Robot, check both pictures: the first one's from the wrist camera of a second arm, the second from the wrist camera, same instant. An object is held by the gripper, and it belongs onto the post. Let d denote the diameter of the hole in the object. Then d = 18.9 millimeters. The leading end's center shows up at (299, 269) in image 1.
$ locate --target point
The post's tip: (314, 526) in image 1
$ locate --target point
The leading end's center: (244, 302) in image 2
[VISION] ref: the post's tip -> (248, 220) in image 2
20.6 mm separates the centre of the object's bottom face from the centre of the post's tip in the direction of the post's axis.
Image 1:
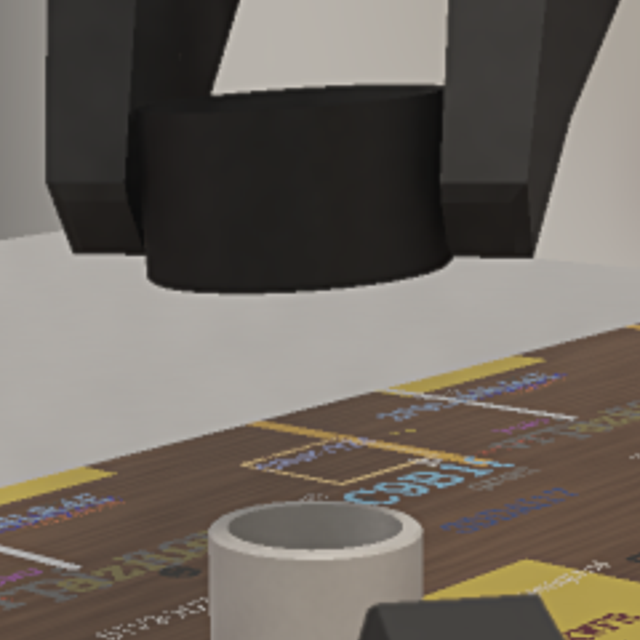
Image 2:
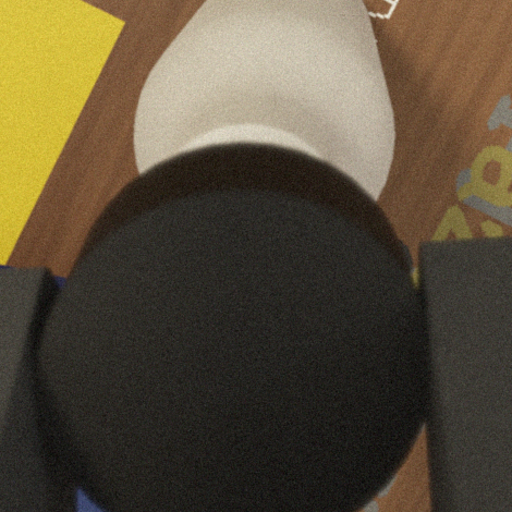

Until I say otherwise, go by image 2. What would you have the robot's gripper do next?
Swing the object's tail end 3° to the left, pivoting on its leading end. Shift the object 1.0 mm to the left. Then slide it straight on.
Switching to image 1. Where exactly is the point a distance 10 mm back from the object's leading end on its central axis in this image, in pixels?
(291, 141)
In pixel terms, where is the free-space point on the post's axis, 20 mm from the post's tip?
(312, 278)
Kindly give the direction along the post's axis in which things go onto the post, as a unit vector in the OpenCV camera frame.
[0.03, 0.98, 0.20]
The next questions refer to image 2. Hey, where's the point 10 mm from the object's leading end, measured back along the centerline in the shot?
(241, 356)
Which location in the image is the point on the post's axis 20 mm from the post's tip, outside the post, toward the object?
(230, 300)
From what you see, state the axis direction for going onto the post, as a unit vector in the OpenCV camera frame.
[-0.11, -0.20, 0.97]
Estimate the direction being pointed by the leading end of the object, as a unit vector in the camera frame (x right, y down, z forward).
[-0.16, -0.20, 0.97]
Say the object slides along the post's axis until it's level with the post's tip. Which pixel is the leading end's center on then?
(259, 219)
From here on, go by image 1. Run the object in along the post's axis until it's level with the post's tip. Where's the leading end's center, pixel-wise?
(302, 525)
